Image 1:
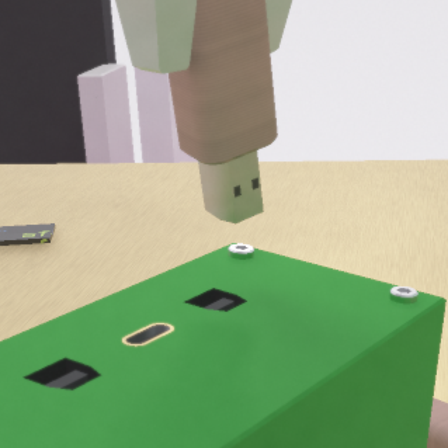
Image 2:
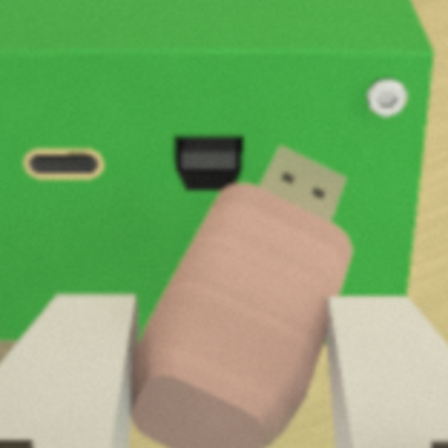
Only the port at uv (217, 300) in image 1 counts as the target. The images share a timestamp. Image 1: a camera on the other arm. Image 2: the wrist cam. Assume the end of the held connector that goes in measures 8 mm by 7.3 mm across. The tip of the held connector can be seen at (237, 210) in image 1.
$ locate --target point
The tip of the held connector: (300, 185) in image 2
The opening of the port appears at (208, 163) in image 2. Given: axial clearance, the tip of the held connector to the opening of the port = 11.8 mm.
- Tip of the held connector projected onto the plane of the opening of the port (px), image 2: (295, 136)
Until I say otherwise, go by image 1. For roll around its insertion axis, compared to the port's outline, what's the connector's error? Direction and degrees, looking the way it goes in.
Clockwise 22°
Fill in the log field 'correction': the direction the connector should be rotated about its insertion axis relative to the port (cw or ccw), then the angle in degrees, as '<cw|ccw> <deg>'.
ccw 22
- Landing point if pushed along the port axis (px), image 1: (234, 278)
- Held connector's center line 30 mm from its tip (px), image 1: (215, 31)
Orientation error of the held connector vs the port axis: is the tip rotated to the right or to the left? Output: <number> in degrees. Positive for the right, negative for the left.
8
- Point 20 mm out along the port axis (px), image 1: (221, 178)
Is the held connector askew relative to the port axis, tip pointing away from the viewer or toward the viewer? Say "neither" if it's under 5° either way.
Away
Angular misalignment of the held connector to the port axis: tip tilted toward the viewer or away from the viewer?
Away
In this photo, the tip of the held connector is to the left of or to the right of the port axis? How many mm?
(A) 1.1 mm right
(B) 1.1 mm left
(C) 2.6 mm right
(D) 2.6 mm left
C
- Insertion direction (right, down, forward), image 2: [-0.01, -0.55, 0.84]
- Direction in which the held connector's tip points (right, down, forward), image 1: [0.07, 0.77, 0.63]
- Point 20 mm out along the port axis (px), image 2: (204, 254)
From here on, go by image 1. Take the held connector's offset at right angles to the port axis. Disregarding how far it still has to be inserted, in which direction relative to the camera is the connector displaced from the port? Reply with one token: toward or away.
away
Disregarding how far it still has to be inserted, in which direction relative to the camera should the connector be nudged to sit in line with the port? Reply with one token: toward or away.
toward
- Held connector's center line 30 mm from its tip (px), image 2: (228, 351)
